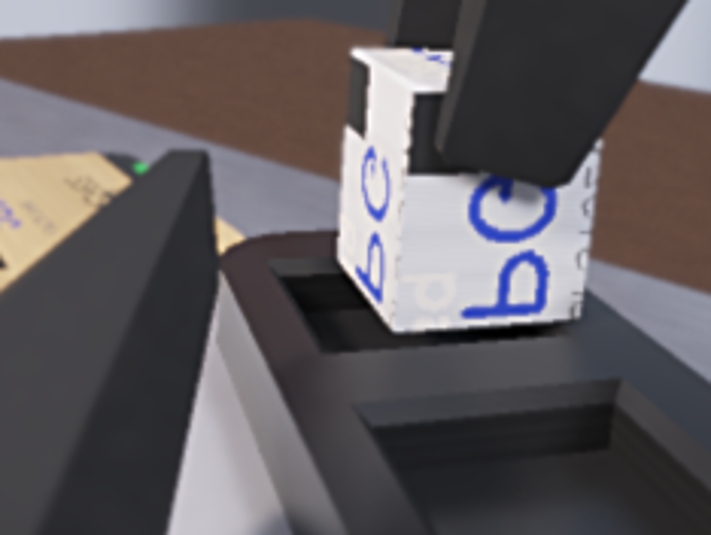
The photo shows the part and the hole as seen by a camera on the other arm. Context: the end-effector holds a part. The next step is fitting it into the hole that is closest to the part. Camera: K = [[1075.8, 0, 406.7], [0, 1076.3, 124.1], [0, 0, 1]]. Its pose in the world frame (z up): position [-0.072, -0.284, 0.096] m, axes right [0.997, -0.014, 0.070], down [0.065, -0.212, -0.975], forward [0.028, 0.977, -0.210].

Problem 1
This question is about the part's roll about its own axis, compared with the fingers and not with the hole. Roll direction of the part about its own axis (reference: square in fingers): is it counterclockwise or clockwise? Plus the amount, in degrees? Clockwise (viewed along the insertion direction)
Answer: counterclockwise, 5°

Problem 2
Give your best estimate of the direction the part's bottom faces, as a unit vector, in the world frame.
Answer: [0.00, 0.01, -1.00]

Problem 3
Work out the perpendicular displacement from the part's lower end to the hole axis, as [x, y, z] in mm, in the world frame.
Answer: [-5.0, -1.4, 0.0]

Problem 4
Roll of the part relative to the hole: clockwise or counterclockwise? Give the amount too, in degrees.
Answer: 0°

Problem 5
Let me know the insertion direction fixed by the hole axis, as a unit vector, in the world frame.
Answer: [0.00, 0.00, -1.00]

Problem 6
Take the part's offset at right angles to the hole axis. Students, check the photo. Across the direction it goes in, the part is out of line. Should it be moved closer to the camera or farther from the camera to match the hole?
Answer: Closer

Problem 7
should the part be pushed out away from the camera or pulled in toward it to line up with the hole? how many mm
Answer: pulled in toward the camera, 1.7 mm

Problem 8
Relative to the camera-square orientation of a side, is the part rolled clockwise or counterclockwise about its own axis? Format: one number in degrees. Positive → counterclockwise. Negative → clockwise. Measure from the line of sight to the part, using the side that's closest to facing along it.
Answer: 23

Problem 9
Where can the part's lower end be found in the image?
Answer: (452, 290)

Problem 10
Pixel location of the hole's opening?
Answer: (408, 294)

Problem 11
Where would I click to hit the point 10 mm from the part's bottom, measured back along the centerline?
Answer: (459, 206)

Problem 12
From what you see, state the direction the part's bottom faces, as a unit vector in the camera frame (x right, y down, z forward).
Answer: [-0.07, 0.97, 0.22]

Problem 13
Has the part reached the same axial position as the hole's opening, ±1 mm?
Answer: yes

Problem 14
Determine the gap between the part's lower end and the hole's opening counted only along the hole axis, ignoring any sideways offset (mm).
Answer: 0.3 mm

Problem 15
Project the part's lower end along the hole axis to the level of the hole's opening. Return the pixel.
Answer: (452, 293)

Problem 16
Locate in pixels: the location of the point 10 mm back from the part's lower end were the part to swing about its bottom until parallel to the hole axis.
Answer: (459, 206)
